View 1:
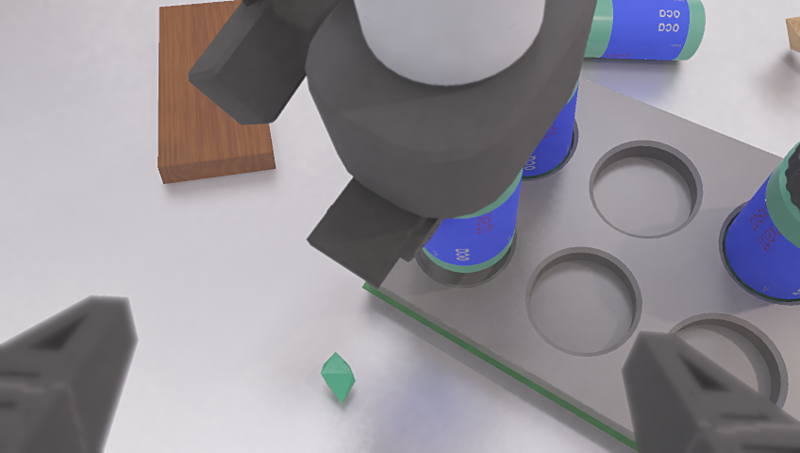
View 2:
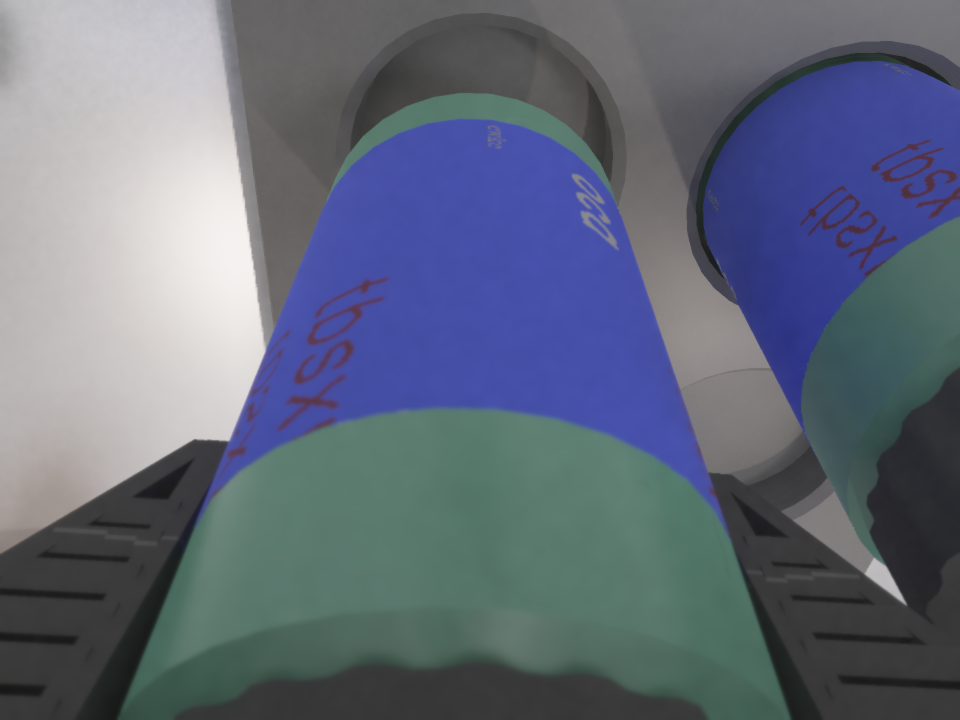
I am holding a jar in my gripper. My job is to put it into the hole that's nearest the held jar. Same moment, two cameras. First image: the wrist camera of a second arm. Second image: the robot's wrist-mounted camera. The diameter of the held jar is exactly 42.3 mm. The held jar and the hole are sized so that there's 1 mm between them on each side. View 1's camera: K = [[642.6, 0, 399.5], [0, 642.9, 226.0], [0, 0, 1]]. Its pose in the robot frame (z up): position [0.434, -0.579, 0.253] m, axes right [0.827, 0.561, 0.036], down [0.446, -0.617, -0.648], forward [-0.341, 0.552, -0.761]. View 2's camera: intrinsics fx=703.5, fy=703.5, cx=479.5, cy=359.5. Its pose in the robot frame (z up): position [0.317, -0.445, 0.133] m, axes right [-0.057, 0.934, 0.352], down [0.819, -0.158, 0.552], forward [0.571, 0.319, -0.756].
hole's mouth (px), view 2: [480, 172]
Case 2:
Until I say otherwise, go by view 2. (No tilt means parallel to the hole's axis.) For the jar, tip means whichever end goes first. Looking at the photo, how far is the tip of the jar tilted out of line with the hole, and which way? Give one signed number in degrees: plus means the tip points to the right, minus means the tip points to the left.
-2°
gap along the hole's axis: 17.5 mm
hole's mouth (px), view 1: [463, 237]
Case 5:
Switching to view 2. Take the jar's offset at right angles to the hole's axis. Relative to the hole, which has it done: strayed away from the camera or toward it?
away
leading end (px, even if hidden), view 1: [465, 227]
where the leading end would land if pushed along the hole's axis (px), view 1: [468, 240]
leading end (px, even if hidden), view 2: [472, 233]
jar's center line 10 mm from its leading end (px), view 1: [464, 218]
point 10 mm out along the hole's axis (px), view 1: [461, 229]
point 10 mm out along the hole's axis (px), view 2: [477, 194]
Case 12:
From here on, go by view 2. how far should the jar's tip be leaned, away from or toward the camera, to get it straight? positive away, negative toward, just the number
+3°
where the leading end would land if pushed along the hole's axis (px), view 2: [477, 189]
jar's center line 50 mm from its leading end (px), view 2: [465, 487]
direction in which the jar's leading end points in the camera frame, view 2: [0.00, -0.62, 0.79]
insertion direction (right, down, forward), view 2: [0.04, -0.57, 0.82]
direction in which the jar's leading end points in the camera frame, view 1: [0.12, 0.36, 0.92]
